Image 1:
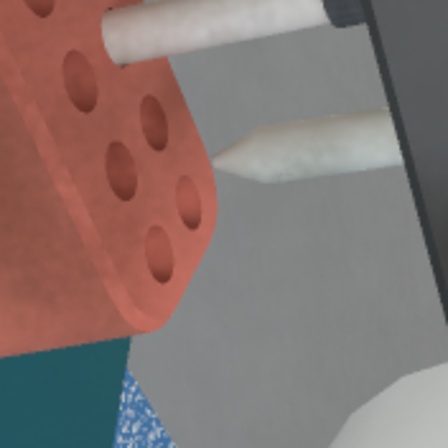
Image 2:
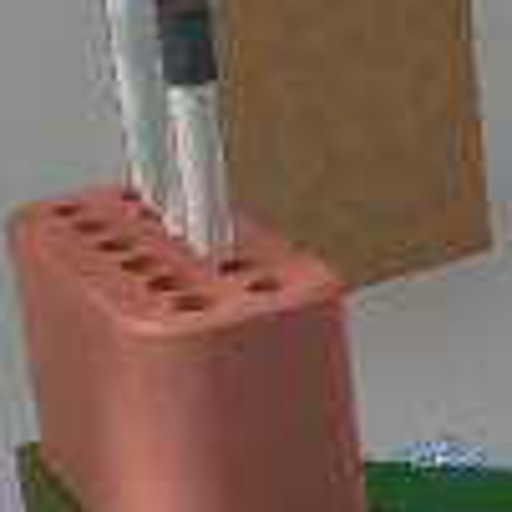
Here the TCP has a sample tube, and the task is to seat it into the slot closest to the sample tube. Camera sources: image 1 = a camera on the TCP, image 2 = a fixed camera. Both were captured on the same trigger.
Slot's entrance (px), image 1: [121, 171]
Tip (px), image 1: [215, 162]
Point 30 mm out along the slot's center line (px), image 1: [321, 133]
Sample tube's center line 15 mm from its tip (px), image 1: [317, 147]
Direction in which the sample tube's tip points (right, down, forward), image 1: [-0.98, 0.14, 0.15]
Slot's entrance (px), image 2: [168, 282]
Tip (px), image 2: [159, 213]
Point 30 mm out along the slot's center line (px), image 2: [146, 127]
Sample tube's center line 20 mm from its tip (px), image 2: [144, 109]
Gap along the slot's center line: 13.9 mm
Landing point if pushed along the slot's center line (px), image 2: [169, 284]
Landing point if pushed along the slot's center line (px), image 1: [124, 179]
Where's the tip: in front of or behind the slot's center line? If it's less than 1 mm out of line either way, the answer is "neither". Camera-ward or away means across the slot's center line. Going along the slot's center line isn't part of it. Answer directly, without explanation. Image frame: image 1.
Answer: neither
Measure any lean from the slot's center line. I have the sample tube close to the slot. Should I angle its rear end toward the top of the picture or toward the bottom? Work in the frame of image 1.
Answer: Top
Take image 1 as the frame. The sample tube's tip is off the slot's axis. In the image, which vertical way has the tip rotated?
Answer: Up
